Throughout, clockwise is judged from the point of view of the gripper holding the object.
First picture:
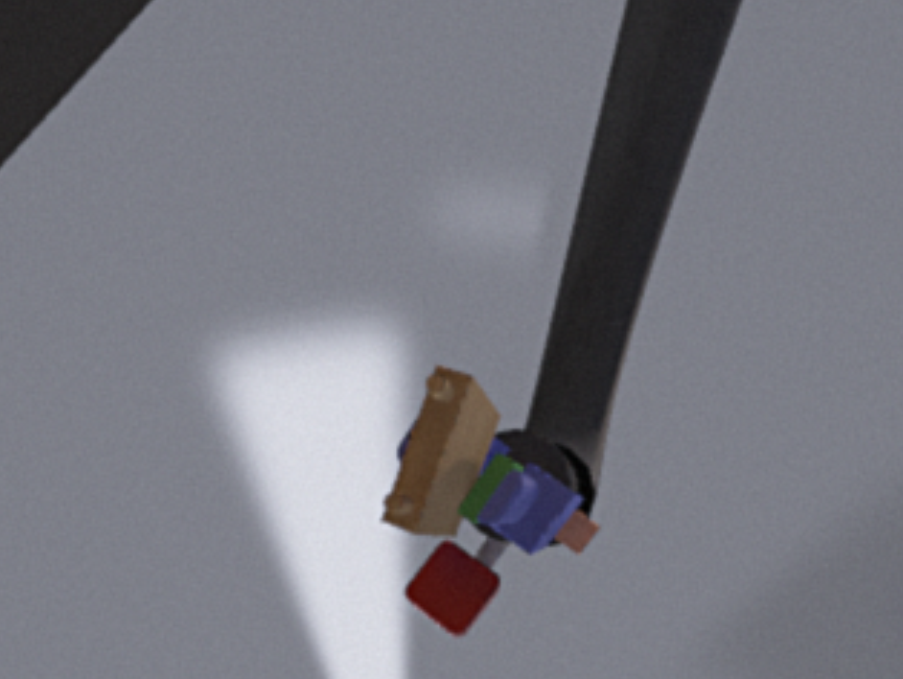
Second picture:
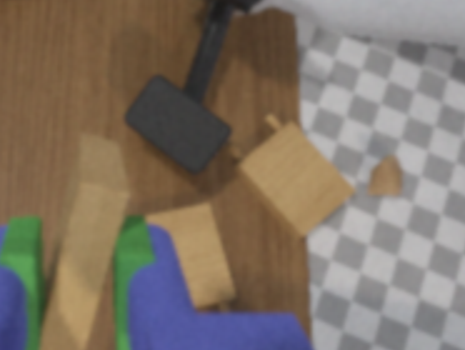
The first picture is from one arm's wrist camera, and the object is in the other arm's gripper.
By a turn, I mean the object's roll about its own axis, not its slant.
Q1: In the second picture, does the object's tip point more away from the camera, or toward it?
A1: away

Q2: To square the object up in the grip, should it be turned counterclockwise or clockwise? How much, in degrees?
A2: counterclockwise, 15°
